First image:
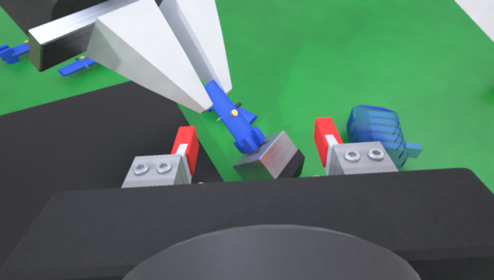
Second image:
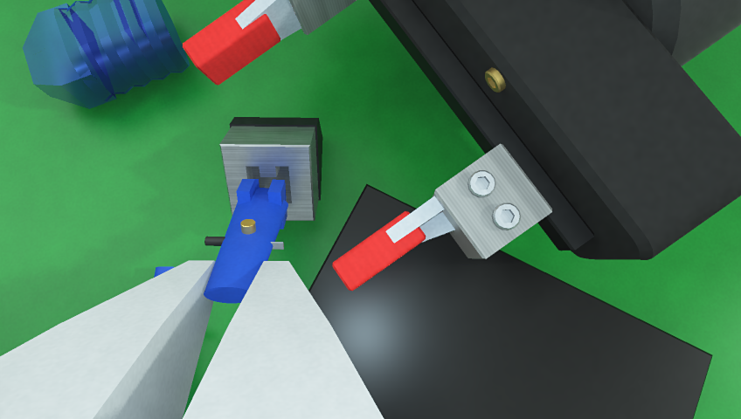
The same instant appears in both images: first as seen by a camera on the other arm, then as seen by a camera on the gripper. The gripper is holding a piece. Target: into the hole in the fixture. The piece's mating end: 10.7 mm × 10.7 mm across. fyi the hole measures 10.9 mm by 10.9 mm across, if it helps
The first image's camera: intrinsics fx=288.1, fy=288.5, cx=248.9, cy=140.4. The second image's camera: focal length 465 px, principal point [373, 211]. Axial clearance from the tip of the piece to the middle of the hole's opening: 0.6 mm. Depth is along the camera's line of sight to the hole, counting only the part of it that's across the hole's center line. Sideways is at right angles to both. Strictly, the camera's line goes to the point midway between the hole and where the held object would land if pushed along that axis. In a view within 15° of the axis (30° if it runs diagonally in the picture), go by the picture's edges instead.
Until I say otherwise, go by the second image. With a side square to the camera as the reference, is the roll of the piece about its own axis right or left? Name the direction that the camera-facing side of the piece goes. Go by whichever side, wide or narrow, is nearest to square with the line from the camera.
left
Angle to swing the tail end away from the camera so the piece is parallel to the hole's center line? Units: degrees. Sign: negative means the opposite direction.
0
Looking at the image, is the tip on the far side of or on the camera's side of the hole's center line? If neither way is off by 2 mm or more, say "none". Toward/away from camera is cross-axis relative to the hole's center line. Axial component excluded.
far side
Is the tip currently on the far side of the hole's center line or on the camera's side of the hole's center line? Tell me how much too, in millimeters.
far side, 2.4 mm
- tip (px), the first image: [254, 147]
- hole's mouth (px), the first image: [257, 148]
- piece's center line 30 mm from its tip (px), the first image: [218, 99]
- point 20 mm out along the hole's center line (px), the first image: [233, 116]
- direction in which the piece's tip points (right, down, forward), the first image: [0.59, 0.77, 0.23]
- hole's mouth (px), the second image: [269, 185]
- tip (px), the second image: [266, 193]
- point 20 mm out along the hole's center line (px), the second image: [253, 227]
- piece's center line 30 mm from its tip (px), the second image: [240, 264]
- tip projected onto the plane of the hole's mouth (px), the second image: [267, 192]
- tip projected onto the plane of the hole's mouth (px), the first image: [255, 148]
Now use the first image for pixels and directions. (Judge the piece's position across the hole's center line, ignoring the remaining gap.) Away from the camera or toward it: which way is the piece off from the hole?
away
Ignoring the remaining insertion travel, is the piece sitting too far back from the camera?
Yes.
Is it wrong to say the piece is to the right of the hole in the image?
Yes
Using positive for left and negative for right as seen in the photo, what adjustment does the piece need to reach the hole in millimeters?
-0.8 mm
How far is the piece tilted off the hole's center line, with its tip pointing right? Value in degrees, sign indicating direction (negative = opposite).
0
